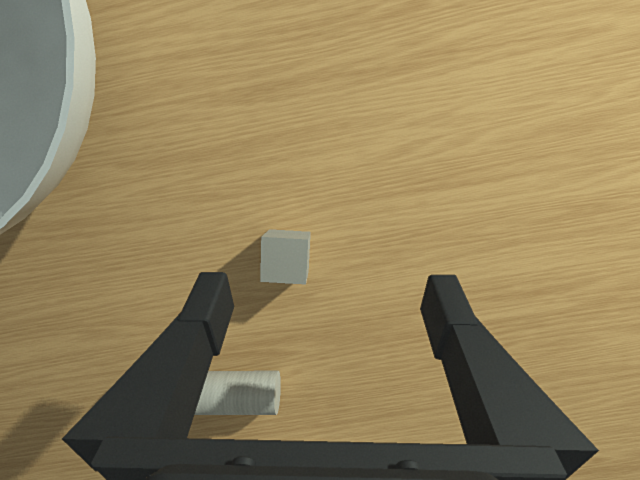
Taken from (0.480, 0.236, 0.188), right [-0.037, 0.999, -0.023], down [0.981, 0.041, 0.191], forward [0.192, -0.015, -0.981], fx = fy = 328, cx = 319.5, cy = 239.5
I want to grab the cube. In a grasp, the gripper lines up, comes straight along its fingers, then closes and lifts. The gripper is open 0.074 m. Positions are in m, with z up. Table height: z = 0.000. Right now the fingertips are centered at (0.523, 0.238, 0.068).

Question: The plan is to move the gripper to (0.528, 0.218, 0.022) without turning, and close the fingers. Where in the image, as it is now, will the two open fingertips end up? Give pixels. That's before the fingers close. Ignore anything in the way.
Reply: (218, 267) and (358, 269)

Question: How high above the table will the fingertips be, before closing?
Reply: 0.022 m

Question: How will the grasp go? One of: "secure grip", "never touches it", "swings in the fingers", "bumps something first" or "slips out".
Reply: secure grip

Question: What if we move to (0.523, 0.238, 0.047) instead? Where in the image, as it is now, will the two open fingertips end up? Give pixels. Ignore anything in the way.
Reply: (244, 274) and (410, 276)

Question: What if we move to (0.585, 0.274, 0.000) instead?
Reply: (321, 350) and (440, 352)

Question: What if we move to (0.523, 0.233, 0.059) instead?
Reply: (225, 282) and (404, 284)

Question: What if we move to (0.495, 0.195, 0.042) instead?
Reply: (153, 207) and (317, 208)

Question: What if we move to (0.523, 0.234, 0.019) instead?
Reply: (251, 258) and (390, 259)

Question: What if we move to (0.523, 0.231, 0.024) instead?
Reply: (242, 260) and (384, 262)

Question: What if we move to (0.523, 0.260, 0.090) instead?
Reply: (279, 317) and (513, 320)

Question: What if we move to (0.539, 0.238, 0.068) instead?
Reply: (231, 328) and (419, 331)
